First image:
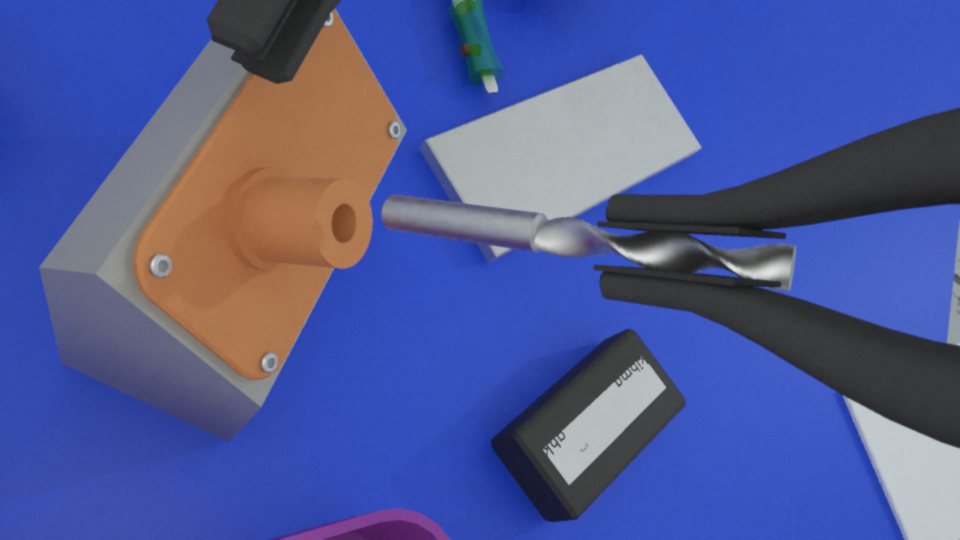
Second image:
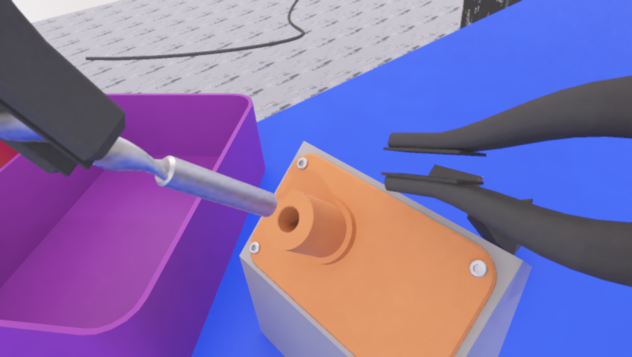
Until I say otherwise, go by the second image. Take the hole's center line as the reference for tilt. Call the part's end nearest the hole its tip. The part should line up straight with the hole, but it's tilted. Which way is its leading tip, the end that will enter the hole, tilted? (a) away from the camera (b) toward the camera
b
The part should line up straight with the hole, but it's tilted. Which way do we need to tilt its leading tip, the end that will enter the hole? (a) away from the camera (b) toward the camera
a
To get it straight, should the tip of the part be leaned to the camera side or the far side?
Lean it 4.8° to the far side.
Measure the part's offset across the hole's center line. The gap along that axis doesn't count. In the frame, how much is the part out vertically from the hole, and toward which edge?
2.2 mm, toward the top edge
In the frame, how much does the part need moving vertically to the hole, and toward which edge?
2.2 mm, toward the bottom edge
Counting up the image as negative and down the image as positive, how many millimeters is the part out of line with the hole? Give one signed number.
-2.2 mm
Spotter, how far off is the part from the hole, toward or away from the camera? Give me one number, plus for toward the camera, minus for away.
+2.1 mm
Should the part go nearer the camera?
No
